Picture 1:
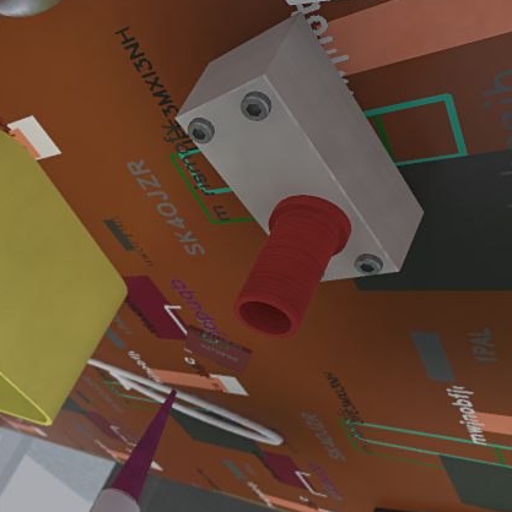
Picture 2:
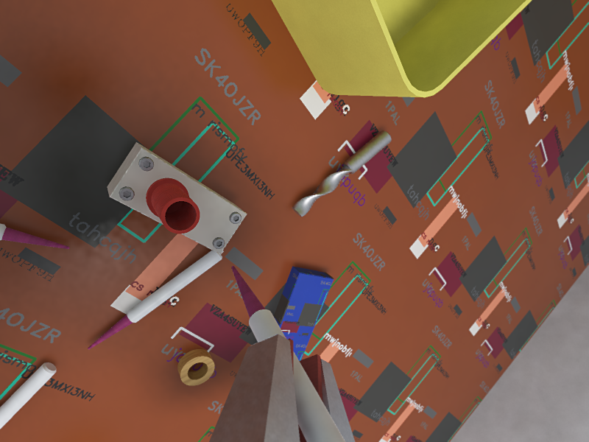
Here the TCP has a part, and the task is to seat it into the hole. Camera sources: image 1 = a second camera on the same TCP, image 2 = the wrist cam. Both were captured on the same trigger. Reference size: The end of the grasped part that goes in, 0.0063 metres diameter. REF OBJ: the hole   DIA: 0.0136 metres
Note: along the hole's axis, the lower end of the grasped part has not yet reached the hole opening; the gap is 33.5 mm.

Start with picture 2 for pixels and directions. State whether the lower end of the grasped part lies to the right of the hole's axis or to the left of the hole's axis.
Right

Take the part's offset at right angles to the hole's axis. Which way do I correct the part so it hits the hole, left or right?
left

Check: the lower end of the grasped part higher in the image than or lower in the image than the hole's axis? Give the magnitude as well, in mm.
13 mm lower

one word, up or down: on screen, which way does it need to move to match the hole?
up

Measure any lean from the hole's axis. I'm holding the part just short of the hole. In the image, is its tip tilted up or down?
Up

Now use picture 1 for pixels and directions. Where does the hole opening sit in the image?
(264, 318)

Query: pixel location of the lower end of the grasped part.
(174, 391)

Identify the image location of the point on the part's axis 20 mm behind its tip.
(137, 465)

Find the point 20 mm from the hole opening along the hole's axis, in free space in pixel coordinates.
(232, 383)

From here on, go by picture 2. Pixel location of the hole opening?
(181, 216)

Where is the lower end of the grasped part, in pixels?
(232, 267)

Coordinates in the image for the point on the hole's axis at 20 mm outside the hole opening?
(192, 230)

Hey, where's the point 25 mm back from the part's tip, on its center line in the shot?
(256, 311)

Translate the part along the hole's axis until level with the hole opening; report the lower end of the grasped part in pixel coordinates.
(208, 238)

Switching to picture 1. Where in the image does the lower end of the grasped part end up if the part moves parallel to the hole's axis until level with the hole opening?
(235, 273)

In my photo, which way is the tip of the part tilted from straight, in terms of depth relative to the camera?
Away from the camera

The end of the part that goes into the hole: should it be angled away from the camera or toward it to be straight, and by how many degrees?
Toward the camera, 13°
